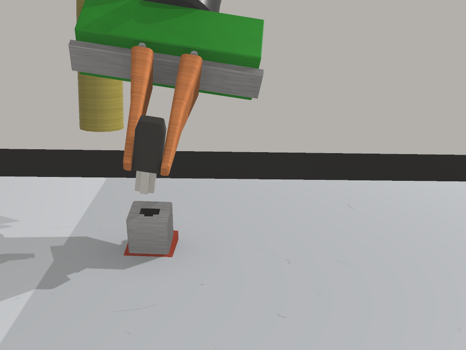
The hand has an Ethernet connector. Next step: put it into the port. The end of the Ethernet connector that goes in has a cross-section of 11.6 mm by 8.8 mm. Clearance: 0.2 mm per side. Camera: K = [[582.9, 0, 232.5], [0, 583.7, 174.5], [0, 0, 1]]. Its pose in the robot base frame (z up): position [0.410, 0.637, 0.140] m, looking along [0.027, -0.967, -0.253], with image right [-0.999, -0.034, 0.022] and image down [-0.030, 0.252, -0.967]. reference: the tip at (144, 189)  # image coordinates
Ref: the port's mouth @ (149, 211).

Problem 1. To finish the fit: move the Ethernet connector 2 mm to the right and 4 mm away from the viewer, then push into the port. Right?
Not yet. That move goes the wrong way. Tilt the Ethernet connector's rear end 8° to the left, pivoting on its tip. Shift the Ethernet connector 2 mm to the right and 4 mm toward the viewer. Then slide it straight in.
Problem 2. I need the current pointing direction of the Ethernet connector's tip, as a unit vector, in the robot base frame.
[0.14, -0.21, -0.97]
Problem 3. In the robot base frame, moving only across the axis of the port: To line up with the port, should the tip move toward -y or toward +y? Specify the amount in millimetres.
+y, 3 mm
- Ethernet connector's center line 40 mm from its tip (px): (150, 129)
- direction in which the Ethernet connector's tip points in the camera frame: [-0.15, 0.88, 0.45]
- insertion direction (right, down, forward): [-0.01, 0.89, 0.46]
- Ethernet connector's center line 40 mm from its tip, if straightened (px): (141, 129)
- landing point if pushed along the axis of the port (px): (146, 208)
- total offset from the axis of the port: 4 mm
